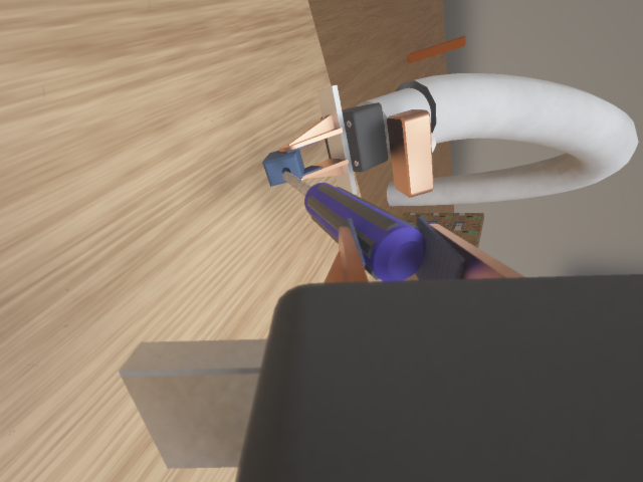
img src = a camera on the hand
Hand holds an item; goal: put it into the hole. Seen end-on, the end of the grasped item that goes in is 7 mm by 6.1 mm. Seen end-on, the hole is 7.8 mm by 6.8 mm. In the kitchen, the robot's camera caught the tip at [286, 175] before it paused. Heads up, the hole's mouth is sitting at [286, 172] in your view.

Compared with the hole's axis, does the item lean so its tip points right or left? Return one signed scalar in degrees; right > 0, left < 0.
-19
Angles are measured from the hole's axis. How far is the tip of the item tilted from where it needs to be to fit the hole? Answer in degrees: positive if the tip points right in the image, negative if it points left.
-19°
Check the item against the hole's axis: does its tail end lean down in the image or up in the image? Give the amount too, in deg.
Up, 4°
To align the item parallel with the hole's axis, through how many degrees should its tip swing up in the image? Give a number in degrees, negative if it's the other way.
4
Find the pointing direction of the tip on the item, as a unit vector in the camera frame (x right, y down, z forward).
[-0.34, -0.39, 0.85]
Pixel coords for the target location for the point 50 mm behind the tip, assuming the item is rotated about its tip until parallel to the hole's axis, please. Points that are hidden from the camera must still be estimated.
[278, 197]
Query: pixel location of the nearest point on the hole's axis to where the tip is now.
[284, 176]
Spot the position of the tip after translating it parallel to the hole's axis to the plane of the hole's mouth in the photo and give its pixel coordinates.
[287, 171]
